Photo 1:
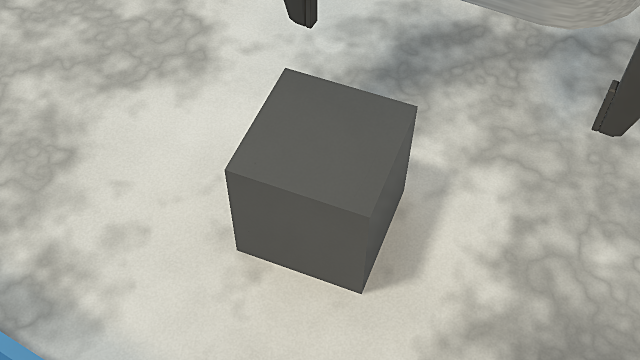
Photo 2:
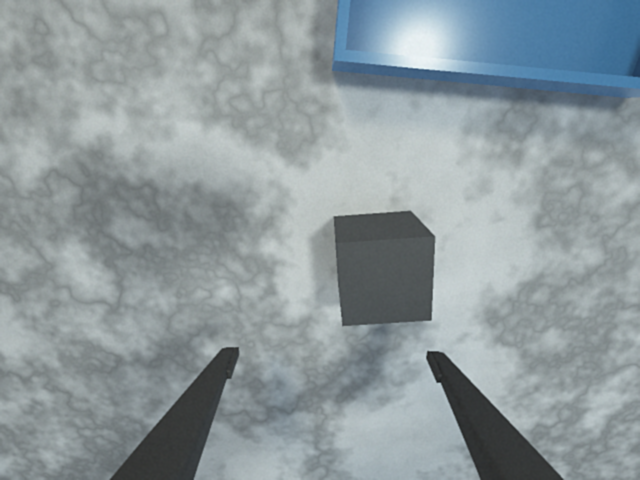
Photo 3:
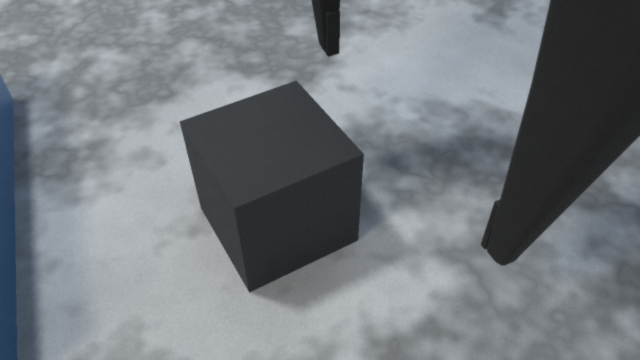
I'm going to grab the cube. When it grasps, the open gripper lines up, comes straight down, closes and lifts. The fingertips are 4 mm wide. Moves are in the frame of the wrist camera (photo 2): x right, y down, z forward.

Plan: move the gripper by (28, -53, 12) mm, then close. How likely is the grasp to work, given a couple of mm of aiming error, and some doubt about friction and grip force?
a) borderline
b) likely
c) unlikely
b

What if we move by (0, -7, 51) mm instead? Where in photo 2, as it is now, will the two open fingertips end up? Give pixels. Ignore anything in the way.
(259, 312) and (400, 315)
